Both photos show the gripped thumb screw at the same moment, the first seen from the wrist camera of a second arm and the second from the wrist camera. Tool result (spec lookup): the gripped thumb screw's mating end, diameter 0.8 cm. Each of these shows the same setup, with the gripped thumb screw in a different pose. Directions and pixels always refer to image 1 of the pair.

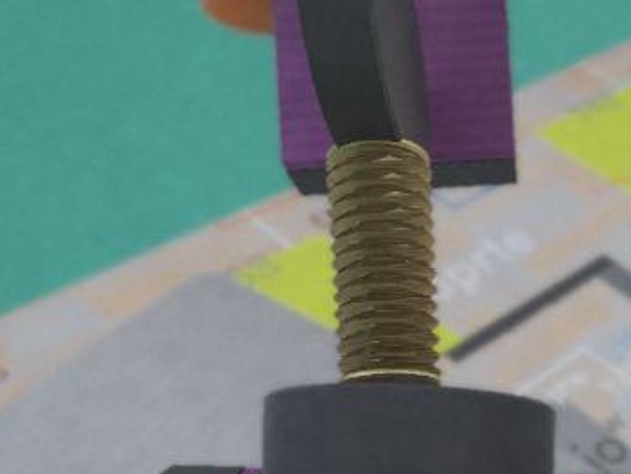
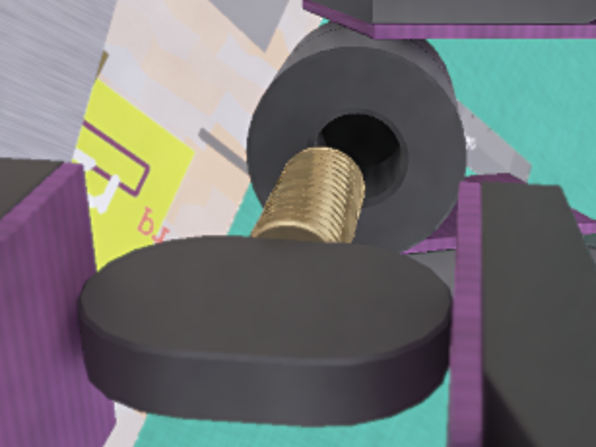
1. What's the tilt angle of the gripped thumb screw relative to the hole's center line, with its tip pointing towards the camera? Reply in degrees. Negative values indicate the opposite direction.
5
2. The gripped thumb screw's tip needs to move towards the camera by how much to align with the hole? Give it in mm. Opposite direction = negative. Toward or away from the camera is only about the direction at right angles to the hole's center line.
3.4

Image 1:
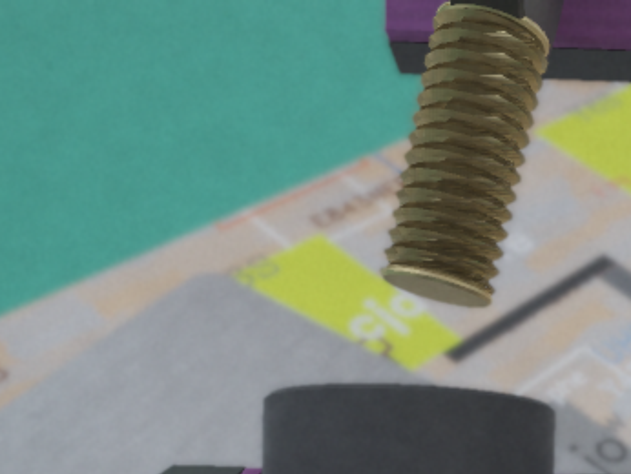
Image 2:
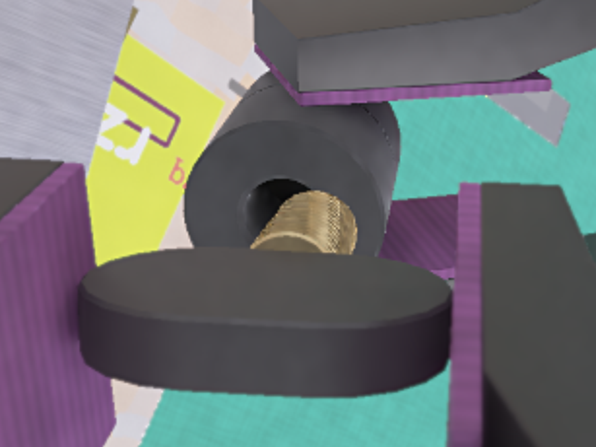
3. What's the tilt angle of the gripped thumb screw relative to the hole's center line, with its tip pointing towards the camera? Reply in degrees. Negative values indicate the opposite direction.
-3
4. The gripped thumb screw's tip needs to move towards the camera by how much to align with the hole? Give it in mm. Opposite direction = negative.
-4.6
